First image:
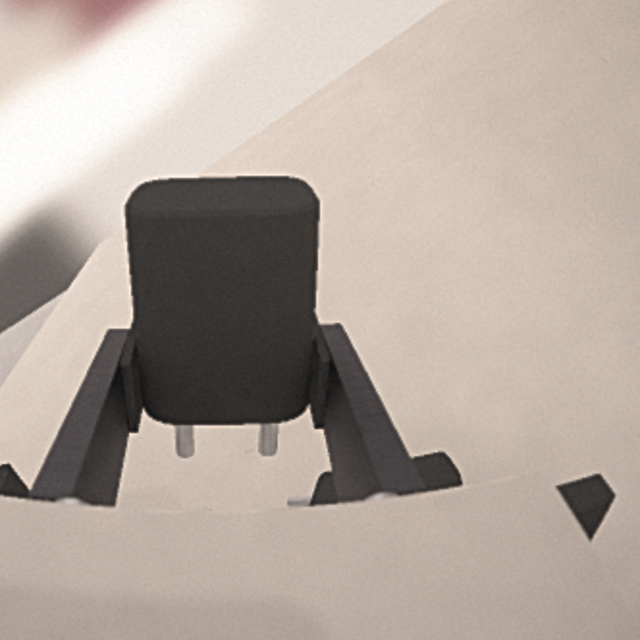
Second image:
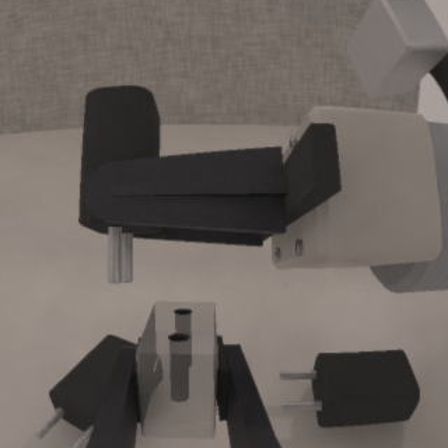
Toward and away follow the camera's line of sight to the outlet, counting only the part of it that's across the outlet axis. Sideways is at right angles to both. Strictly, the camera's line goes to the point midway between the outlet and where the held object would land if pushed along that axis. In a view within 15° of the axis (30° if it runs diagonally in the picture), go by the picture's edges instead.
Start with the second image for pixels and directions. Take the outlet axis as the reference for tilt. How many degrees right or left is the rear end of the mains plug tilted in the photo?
2° right.

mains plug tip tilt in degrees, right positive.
-2

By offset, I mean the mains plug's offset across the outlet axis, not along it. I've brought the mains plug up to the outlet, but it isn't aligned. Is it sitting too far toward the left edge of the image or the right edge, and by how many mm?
The left edge, 17.6 mm

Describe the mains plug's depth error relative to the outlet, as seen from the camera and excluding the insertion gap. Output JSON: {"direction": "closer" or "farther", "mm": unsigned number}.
{"direction": "farther", "mm": 26.9}

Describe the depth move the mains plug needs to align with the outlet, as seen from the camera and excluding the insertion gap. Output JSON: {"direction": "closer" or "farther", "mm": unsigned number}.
{"direction": "closer", "mm": 26.9}

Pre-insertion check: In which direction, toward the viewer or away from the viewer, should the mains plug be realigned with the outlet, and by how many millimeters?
Toward the viewer, 26.9 mm

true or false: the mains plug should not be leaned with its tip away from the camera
false

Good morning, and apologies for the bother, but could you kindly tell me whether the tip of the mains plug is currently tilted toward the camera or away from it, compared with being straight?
Toward
